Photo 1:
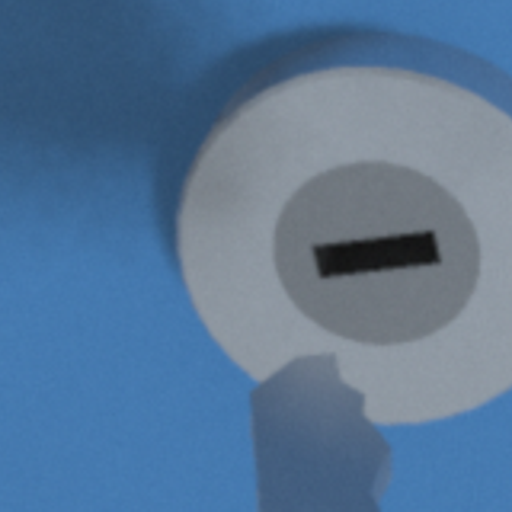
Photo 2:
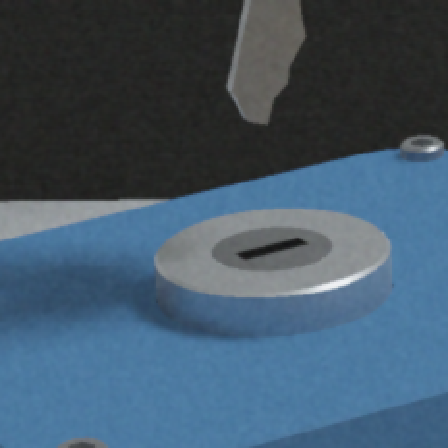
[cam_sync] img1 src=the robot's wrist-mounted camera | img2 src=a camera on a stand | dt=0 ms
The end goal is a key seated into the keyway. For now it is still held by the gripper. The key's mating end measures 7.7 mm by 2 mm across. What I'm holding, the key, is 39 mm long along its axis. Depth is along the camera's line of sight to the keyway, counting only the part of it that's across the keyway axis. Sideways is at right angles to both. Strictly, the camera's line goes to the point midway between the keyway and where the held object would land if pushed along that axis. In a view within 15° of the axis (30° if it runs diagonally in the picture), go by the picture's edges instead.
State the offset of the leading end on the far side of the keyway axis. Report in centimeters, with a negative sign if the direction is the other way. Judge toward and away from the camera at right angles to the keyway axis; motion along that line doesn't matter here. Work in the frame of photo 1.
-0.1
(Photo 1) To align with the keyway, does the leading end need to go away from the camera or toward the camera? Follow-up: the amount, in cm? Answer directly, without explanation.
away, 0.1 cm
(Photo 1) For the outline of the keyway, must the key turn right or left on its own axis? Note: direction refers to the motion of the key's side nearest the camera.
left
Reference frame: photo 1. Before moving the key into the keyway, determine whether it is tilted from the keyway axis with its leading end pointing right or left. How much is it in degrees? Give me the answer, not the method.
left, 15°
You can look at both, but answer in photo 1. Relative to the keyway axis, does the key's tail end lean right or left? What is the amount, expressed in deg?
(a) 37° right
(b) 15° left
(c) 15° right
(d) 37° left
c
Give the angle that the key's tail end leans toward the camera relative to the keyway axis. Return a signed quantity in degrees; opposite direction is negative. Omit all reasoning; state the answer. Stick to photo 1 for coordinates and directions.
10
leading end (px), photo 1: (315, 370)
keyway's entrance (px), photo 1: (376, 254)
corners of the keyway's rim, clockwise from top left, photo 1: (311, 245), (434, 229), (441, 263), (319, 278)
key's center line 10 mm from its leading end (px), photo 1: (330, 470)
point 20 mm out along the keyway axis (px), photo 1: (304, 456)
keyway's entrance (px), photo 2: (272, 249)
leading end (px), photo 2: (255, 121)
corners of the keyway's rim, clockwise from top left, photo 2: (234, 253), (298, 237), (309, 244), (245, 260)
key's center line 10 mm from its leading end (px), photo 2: (275, 31)
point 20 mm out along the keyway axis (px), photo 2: (262, 77)
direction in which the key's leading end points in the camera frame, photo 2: [-0.19, 0.92, 0.33]
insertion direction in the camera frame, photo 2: [0.08, 0.88, 0.47]
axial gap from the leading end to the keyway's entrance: 1.5 cm
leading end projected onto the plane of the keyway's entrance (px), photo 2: (262, 245)
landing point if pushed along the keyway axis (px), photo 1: (367, 231)
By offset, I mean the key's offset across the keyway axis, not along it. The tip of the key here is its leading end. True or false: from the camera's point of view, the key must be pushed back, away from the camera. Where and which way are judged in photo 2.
False
